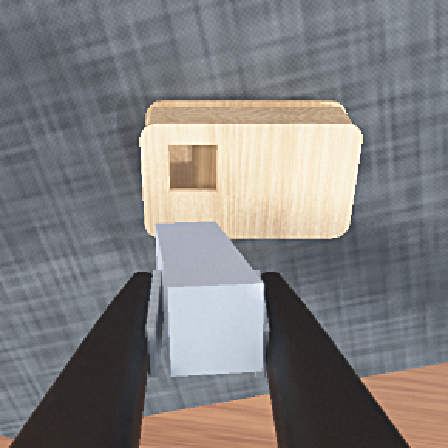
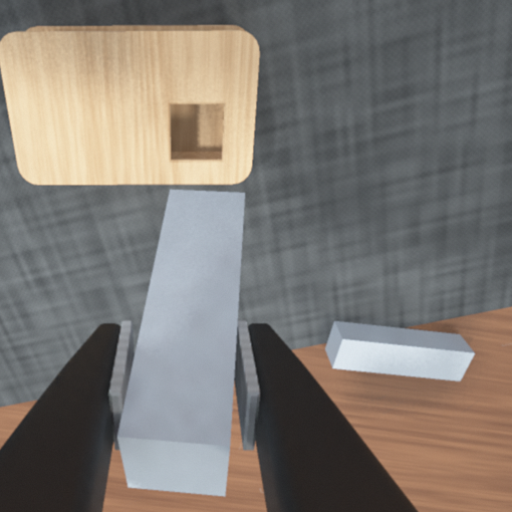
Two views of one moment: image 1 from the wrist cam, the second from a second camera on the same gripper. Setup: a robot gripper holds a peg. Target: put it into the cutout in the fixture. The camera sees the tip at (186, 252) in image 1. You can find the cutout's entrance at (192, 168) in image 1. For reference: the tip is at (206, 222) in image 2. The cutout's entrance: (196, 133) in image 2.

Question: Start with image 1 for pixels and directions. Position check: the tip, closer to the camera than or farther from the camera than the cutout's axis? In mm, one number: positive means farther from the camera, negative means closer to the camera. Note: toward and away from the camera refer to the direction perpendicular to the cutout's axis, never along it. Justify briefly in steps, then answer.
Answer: Tip at (186, 252), cutout at (192, 168)
Gap along the axis ≈ 85.4 mm
Pushed straight in, it lands at (190, 158)
Its miss has a component of 10.2 px closer to the camera
Scale that way ≈ 2.2 px/mm
Offset = 10.2 / 2.2 = 4.6 mm
Final answer: -4.6
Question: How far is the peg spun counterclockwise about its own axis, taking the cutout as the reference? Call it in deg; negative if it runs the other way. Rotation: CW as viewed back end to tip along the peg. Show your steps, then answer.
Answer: Across its tip, its midline runs from (156, 253) to (216, 251)
Matched to the cutout, that would run from (156, 253) to (216, 251)
So it's rolled about 0°
Final answer: 0
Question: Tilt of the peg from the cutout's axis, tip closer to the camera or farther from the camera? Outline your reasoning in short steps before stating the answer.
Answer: Tip at (186, 252)
50 mm back along its center line: (203, 297)
If it were straight, that would be at (182, 348)
The difference has a component of 46.5 px closer to the camera
At about 3.33 px/mm, that's 46.5 / 3.33 = 14.0 mm
Its back end leans asin(14.0 / 50) = 16° that way, so its tip points farther from the camera
Final answer: farther
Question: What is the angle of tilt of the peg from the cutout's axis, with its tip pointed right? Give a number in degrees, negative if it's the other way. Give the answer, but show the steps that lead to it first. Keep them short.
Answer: Tip at (186, 252)
50 mm back along its center line: (203, 297)
If it were straight, that would be at (182, 348)
The difference has a component of 19.2 px right
At about 4.08 px/mm, that's 19.2 / 4.08 = 4.7 mm
Its back end leans asin(4.7 / 50) = 5° that way, so its tip points left
Final answer: -5
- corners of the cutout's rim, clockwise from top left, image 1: (168, 145), (216, 145), (216, 191), (169, 191)
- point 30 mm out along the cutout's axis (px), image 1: (191, 196)
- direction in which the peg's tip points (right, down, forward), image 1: [-0.11, -0.31, 0.95]
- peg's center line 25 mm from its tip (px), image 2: (198, 286)
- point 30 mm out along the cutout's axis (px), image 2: (198, 152)
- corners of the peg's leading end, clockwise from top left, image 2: (169, 189), (245, 192), (240, 252), (172, 248)
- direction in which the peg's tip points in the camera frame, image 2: [0.11, -0.77, 0.63]
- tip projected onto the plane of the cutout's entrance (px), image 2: (199, 145)
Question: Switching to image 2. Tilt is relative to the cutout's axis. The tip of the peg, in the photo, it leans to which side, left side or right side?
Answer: right
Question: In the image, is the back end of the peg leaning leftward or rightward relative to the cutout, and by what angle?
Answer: Leftward, 6°
